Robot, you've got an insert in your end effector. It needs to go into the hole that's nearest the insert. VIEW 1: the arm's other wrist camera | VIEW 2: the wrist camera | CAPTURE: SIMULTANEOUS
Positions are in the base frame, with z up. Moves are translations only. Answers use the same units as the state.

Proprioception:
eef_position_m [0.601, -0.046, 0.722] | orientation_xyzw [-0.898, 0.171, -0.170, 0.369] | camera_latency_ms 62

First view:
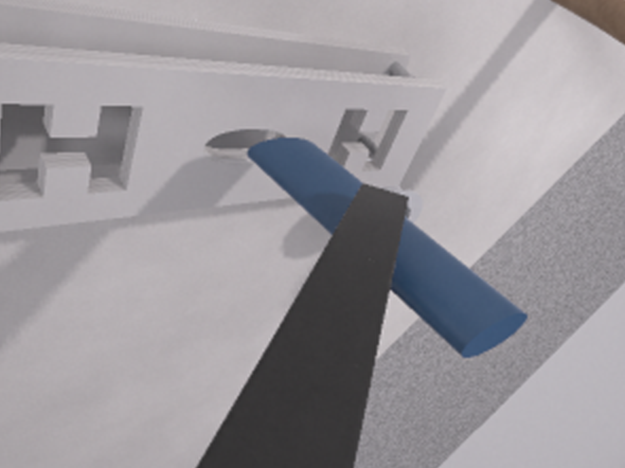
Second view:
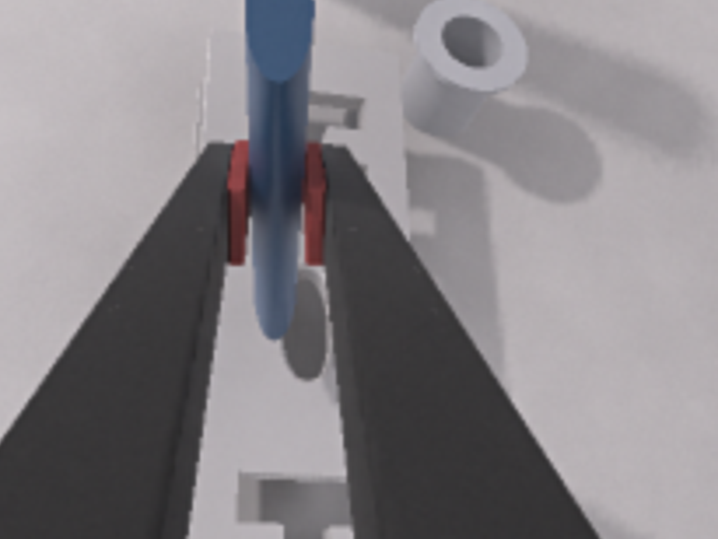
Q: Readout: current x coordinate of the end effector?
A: 0.601
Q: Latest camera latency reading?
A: 62 ms
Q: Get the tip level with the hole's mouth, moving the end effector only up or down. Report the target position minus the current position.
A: [0.000, 0.000, -0.014]
